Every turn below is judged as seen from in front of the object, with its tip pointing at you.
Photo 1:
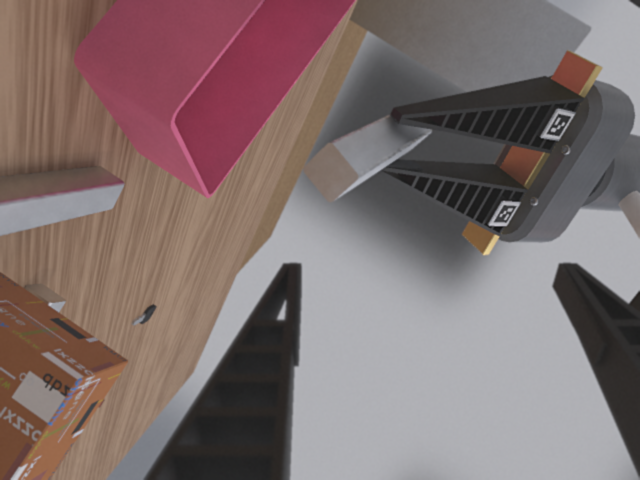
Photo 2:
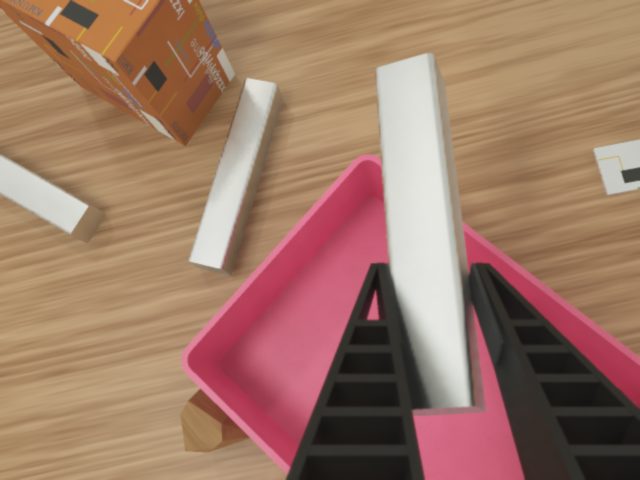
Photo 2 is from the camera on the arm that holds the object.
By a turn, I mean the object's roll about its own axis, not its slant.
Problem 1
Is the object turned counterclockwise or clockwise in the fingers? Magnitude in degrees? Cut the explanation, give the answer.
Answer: clockwise, 23.2°
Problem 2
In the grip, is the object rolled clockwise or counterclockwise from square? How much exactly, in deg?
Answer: clockwise, 23.2°
